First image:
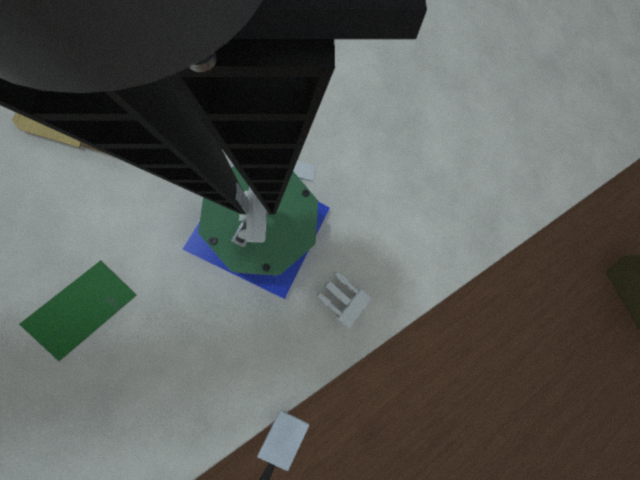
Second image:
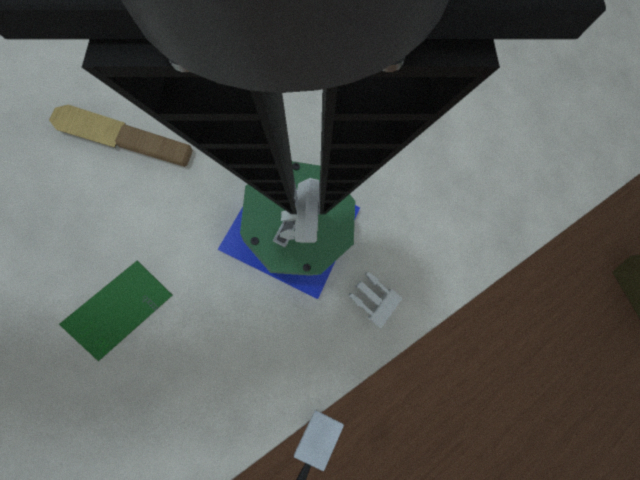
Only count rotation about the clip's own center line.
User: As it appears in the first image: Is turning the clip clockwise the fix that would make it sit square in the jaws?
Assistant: no
